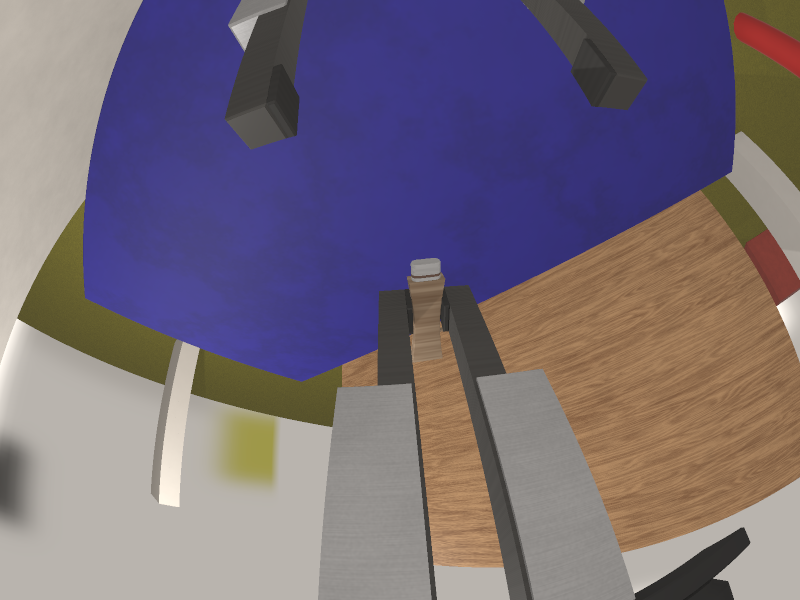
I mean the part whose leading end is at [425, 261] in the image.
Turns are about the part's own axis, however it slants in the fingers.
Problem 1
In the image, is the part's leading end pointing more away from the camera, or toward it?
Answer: Toward
